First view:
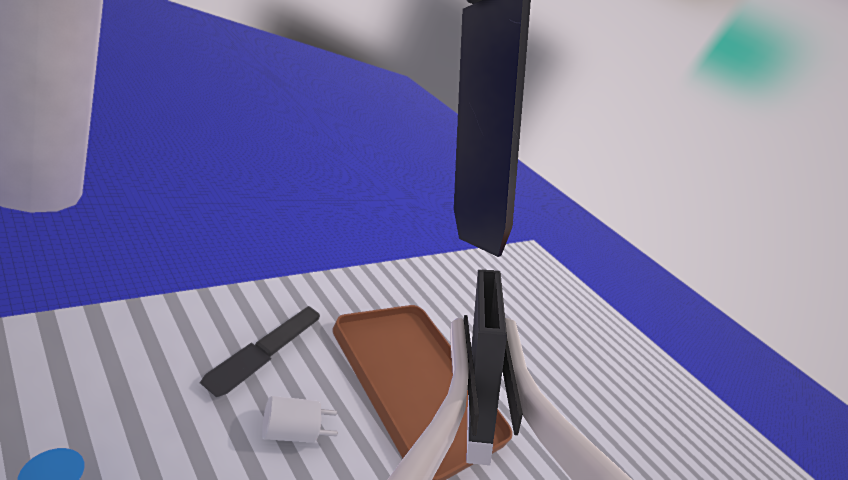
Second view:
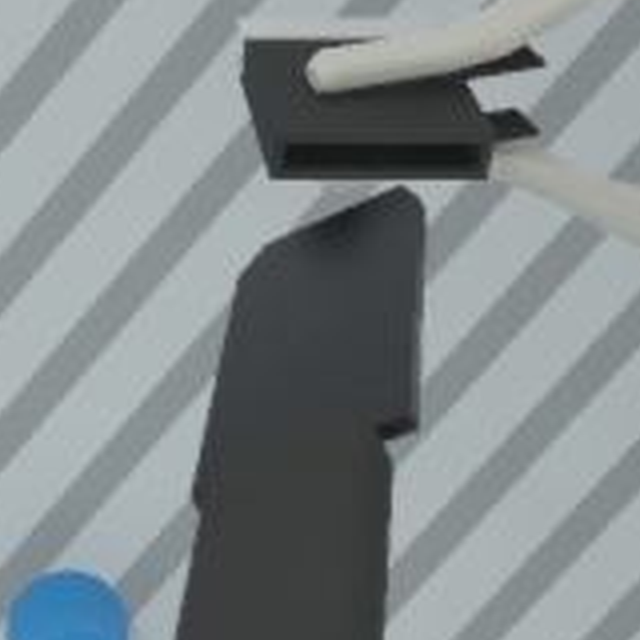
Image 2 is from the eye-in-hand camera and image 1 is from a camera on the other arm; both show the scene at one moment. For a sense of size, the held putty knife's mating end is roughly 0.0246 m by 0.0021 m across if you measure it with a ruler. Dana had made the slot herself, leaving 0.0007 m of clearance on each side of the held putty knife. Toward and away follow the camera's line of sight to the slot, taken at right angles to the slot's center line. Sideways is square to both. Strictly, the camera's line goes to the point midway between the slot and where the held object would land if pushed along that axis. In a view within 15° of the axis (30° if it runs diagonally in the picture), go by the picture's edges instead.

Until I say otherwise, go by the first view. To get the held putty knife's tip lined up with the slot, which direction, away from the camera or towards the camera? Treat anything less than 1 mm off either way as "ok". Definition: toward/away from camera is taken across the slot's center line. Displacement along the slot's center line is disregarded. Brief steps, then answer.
The first view: tip at (478,247), slot at (490,297)
The second view: tip at (333,217), slot at (382,157)
Let g be the gap along the axis, d the offset away from the first view's camera, and s the offset to the right in the first view
s ≈ -4.3 mm
In the first view it looks 12.7 mm out along the axis: 0.84 g + 0.55 d + 0.01 s = 12.7
In the second view it looks -8.4 mm across the axis (right is positive): -0.84 d + 0.54 s = -8.4
Solving: g = 10.4 mm, d = 7.2 mm
Answer: towards

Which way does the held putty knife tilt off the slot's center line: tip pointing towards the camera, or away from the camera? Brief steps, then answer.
If it were straight, the held putty knife would be seen about 63° from end-on
It's seen about 75° from end-on
Its tail end leans 75 - 63 = 12° away from the camera, so its tip points towards the camera
Answer: towards

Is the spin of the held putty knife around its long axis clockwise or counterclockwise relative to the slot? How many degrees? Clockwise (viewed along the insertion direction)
32° counterclockwise

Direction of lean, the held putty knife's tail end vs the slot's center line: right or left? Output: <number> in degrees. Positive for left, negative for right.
+1

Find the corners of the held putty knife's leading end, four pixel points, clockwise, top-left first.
(458,238), (462,238), (501,256), (497,256)

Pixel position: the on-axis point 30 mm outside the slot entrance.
(501,187)

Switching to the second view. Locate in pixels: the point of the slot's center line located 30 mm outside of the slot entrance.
(425,257)

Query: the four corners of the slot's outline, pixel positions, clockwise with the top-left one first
(285,144), (482,144), (478,169), (282,169)

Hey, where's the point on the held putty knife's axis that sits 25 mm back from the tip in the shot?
(321,307)

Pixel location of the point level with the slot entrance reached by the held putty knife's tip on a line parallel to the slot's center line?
(321,184)

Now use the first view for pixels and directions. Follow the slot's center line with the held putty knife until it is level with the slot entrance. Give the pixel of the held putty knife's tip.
(475,280)

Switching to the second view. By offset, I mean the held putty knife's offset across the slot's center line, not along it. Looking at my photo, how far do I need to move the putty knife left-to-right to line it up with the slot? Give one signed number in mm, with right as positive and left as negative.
+8.4 mm

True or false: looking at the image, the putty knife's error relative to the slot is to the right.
False
